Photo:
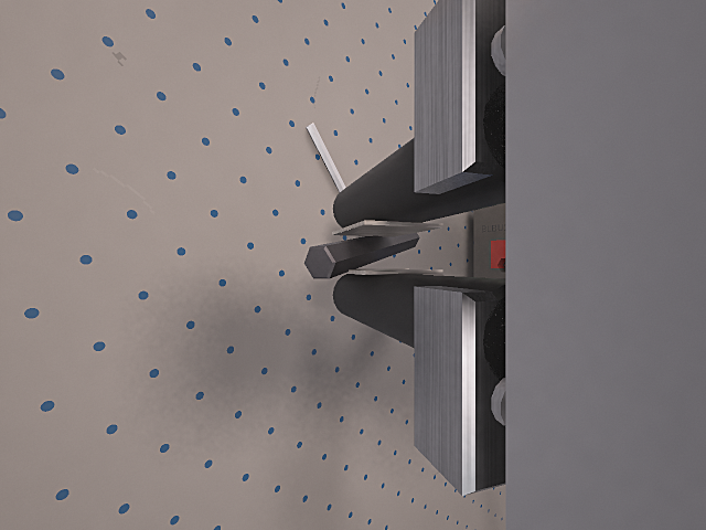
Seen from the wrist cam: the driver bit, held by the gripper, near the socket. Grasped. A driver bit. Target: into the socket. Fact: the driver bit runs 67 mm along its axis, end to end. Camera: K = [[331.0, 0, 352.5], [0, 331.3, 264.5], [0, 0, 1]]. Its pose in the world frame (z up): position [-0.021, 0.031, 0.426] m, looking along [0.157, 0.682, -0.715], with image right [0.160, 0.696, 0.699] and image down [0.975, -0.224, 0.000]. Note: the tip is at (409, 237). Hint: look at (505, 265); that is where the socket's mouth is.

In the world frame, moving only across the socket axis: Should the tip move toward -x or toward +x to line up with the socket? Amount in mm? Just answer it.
+x, 10.6 mm
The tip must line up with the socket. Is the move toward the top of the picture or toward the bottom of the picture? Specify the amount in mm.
Down, 10.3 mm
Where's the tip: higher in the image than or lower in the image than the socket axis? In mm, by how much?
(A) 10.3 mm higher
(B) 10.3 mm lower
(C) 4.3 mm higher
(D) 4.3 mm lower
A
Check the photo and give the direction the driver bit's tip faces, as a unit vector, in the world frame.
[0.06, 0.95, -0.31]
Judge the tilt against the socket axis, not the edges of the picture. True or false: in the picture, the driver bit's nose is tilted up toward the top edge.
True
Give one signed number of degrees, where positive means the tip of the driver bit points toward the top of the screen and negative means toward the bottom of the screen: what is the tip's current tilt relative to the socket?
8
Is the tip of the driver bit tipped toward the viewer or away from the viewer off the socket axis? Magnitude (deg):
Away, 19°
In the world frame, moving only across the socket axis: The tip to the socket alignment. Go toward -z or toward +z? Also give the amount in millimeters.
+z, 7.5 mm
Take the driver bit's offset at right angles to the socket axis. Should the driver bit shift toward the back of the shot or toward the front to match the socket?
Toward the front
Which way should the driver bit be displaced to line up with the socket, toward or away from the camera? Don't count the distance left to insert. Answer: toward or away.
toward
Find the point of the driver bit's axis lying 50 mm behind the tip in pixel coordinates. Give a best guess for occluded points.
(352, 253)
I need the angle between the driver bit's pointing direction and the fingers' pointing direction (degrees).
47°
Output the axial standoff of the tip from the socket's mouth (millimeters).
77.4 mm
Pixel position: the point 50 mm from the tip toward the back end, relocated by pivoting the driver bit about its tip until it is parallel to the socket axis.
(308, 228)
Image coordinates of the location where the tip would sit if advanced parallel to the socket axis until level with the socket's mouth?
(491, 245)
